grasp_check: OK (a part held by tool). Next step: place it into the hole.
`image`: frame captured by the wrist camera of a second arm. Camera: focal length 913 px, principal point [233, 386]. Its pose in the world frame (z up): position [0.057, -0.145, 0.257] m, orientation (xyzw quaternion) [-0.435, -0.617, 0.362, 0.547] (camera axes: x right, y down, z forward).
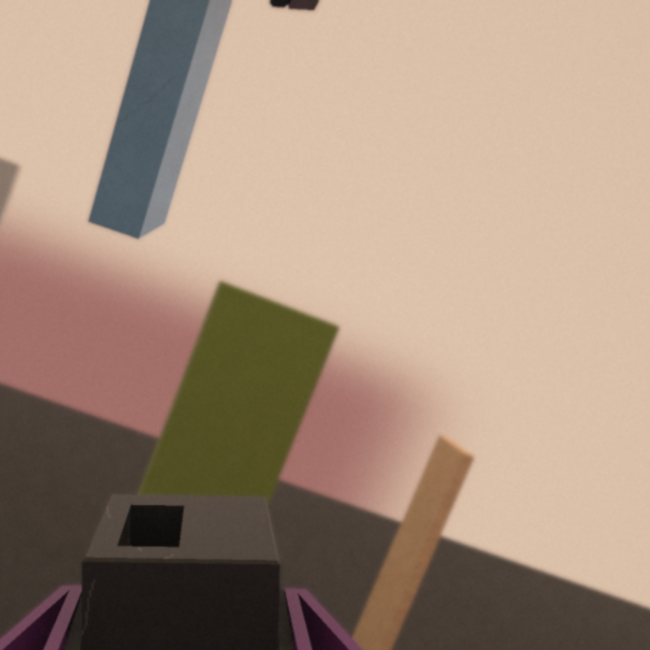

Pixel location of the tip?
[129, 223]
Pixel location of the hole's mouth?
[153, 524]
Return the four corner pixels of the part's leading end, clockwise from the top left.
[87, 222], [120, 209], [164, 224], [138, 239]
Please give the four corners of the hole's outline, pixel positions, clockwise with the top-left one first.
[130, 504], [184, 505], [179, 547], [116, 546]
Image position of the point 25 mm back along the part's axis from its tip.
[185, 29]
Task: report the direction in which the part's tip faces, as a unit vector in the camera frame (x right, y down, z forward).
[-0.31, 0.91, 0.28]
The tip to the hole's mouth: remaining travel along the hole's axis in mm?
45 mm
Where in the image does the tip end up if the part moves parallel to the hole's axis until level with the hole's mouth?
[126, 554]
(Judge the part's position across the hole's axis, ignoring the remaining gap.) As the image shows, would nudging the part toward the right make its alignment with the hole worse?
No
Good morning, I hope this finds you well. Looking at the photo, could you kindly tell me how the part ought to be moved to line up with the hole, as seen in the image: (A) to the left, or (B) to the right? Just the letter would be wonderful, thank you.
B
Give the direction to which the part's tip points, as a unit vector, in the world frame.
[-0.14, 0.04, -0.99]
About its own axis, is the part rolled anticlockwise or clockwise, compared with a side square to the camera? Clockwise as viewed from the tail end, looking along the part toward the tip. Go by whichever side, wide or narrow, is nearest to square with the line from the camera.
Clockwise
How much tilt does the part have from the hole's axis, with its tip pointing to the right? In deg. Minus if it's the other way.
-16
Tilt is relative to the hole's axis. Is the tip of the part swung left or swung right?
It's swung left.
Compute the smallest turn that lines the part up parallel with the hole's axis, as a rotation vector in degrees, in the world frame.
[17, -8, -3]
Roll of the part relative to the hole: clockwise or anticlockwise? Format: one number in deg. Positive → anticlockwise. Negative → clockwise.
-5
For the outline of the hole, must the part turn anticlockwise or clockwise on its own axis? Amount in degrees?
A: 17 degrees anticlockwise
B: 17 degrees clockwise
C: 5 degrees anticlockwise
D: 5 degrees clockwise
C
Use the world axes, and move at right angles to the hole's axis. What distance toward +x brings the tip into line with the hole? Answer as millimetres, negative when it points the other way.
-14
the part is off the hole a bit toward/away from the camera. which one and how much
toward, 14 mm
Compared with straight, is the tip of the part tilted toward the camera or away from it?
The tip is tilted 11° away from the camera.
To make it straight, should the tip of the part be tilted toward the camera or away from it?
The tip should be tilted 11° toward the camera.
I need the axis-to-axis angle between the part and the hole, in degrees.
19 degrees
